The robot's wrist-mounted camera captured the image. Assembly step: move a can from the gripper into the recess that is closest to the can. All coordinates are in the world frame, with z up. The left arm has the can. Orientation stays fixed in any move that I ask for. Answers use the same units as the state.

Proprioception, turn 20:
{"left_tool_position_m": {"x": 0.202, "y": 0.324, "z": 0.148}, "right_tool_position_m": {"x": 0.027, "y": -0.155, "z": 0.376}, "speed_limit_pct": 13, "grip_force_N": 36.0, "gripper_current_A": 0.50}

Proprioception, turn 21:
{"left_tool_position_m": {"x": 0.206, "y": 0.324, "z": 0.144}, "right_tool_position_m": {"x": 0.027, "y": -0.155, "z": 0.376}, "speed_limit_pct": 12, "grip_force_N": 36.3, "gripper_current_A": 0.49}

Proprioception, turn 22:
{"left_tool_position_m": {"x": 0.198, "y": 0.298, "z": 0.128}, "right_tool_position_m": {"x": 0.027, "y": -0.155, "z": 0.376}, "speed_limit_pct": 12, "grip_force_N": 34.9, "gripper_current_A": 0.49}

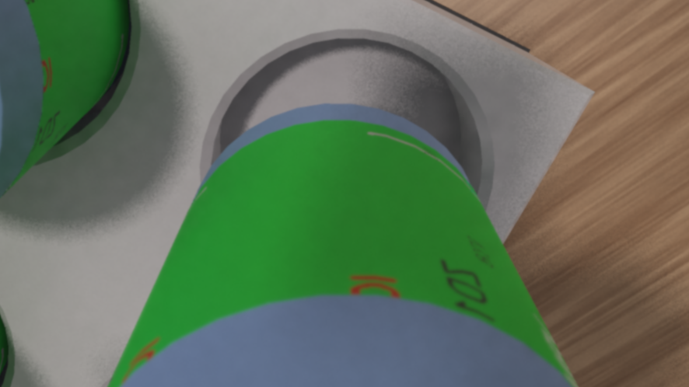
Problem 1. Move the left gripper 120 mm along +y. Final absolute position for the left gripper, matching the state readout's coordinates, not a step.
{"x": 0.198, "y": 0.418, "z": 0.128}
